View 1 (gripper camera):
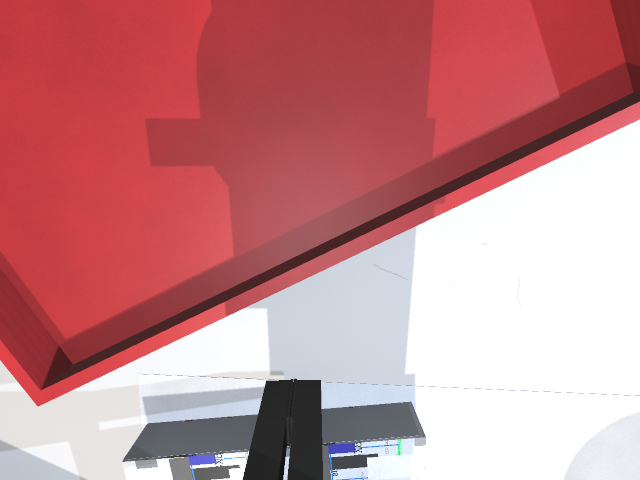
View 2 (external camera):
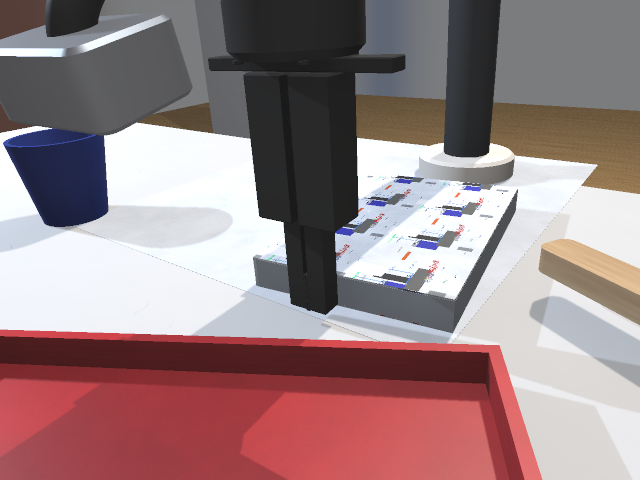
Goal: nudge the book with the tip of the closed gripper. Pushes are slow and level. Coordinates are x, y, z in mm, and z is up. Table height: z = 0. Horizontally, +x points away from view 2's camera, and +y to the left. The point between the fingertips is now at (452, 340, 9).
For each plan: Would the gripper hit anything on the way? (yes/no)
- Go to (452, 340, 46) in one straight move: no
